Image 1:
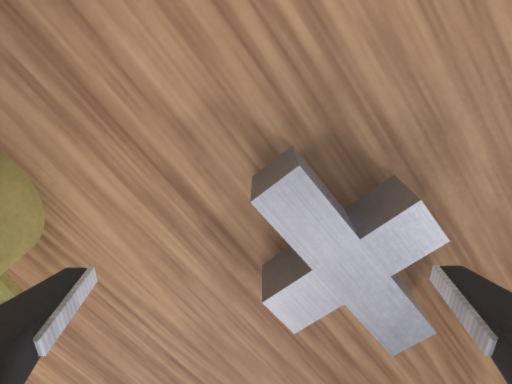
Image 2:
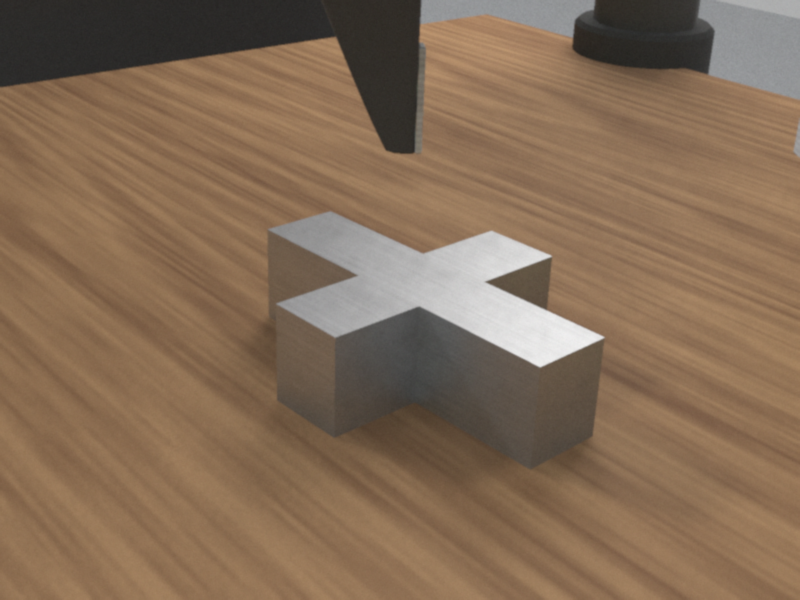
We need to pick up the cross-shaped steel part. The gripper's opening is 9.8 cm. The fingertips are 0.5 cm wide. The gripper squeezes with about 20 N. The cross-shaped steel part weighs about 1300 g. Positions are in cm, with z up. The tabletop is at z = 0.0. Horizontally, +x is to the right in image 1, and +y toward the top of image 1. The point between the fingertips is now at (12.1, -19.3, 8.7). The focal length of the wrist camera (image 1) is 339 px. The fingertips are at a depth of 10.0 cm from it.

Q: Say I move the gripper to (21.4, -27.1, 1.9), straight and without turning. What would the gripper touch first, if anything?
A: The cross-shaped steel part

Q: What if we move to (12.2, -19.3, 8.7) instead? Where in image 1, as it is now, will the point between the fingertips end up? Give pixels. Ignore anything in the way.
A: (263, 272)

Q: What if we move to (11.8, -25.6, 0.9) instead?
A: (254, 281)

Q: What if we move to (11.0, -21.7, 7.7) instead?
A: (228, 311)

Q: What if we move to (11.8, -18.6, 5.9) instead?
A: (252, 209)

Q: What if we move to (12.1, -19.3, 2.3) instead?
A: (261, 188)

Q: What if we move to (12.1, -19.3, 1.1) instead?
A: (261, 179)

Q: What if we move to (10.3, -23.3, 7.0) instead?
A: (213, 330)

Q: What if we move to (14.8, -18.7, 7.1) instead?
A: (342, 227)
